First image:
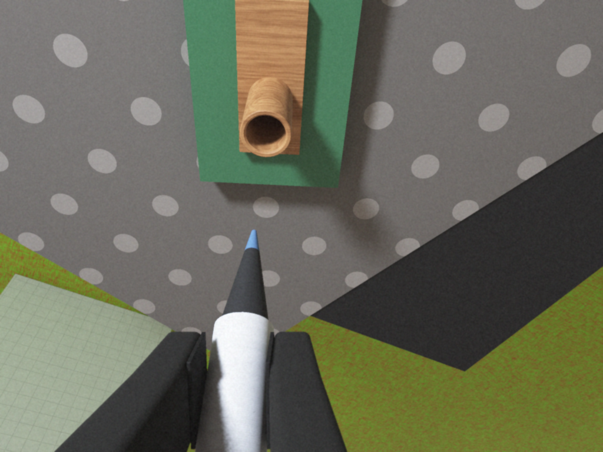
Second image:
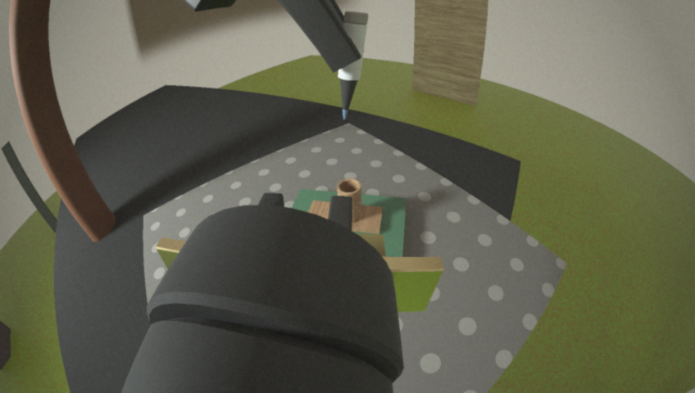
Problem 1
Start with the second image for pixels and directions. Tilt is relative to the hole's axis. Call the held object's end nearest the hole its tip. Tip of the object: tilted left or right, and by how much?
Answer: Left by 9.0°
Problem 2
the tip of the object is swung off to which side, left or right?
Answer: left
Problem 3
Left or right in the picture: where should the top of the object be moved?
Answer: Left
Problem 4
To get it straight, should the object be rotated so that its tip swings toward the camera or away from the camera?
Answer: Toward the camera
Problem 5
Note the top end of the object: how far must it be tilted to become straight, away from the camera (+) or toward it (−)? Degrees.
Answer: 2.0°
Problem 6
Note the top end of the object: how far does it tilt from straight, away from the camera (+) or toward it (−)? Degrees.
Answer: -2.0°
